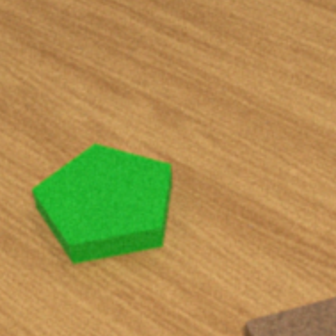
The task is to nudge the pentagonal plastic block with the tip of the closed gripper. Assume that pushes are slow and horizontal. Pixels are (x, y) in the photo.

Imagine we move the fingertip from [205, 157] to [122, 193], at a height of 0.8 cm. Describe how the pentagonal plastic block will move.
It slides along with almost no turn.
